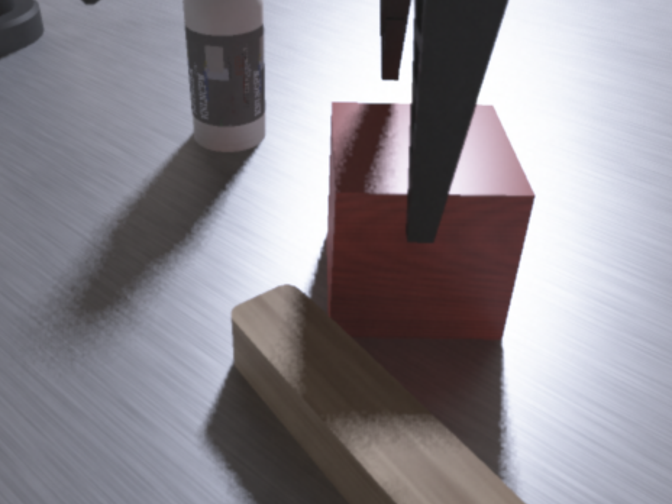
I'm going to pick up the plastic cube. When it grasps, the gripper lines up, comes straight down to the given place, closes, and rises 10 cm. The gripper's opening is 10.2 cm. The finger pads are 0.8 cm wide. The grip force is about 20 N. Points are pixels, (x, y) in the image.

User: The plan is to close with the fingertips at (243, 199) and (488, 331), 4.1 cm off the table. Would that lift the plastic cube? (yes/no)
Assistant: no
